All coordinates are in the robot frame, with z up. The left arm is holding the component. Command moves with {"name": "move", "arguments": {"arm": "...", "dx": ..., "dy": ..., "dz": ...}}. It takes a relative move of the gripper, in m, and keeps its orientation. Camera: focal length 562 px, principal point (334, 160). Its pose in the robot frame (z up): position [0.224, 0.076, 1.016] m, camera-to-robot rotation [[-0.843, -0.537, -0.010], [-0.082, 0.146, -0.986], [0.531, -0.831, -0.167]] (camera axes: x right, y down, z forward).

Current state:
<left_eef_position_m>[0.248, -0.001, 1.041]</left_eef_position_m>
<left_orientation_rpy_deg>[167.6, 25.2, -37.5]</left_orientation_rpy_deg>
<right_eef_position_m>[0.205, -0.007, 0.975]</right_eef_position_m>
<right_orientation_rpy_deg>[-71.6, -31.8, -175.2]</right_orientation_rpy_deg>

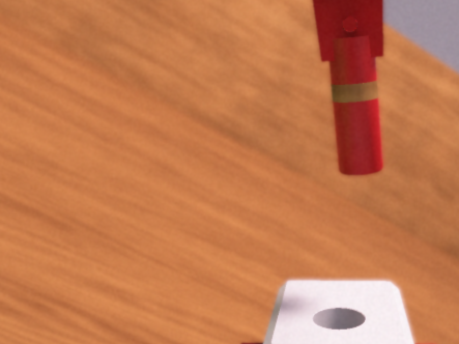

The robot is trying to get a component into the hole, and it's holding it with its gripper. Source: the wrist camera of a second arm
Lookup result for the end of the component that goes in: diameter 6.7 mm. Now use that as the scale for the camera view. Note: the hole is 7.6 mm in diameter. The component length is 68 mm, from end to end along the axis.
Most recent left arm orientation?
[167.6, 25.2, -37.5]
